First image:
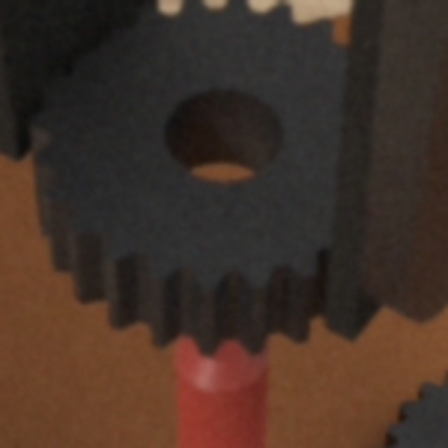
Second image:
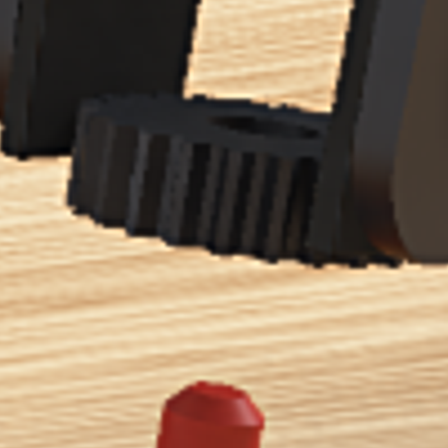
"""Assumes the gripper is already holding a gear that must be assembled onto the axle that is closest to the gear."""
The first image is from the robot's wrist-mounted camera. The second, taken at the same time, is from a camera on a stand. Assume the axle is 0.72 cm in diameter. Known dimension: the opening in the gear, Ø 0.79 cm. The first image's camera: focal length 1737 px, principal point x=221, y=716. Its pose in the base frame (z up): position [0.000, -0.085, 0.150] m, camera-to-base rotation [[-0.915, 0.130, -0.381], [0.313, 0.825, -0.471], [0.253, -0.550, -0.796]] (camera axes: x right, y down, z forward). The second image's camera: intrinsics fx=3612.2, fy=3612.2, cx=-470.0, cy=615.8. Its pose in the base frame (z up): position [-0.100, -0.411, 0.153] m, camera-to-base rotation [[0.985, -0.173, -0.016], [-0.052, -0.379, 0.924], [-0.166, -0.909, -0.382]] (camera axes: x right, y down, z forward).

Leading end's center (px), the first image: x=221, y=207
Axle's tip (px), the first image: x=222, y=340
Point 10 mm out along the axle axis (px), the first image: x=222, y=248
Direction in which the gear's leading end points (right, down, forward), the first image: [-0.02, 0.43, 0.90]
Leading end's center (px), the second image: x=247, y=227
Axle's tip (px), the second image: x=218, y=390
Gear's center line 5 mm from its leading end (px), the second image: x=259, y=156
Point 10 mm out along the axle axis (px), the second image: x=243, y=253
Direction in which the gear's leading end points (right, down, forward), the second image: [-0.10, 0.95, 0.30]
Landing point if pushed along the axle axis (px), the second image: x=216, y=395
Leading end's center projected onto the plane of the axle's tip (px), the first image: x=221, y=322
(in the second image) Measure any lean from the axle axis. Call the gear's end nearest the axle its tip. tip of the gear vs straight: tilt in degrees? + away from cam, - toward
-2°
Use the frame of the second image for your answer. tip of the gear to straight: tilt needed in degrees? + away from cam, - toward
+2°
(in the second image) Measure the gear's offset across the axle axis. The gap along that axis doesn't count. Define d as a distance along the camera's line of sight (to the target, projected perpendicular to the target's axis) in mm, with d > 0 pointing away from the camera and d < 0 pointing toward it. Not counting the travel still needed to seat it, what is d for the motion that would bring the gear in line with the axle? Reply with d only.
1.7
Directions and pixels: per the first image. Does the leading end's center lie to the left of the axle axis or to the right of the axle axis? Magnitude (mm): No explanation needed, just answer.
0.0 mm
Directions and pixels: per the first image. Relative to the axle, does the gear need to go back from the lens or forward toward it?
Forward toward the lens, 1.7 mm.
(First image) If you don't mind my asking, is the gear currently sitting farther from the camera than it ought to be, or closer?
farther
